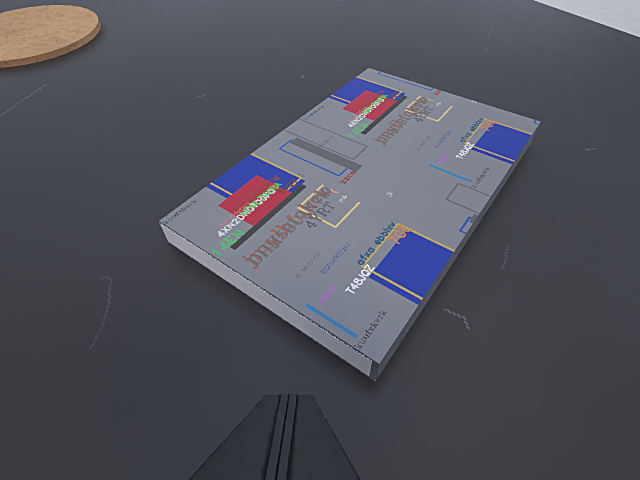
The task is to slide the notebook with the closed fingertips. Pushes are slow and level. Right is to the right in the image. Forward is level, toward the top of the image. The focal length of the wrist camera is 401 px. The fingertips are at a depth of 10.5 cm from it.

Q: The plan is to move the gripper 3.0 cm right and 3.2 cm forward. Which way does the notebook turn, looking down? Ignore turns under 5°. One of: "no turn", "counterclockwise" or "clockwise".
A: counterclockwise

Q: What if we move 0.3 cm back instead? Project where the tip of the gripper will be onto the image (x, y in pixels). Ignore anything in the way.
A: (289, 415)
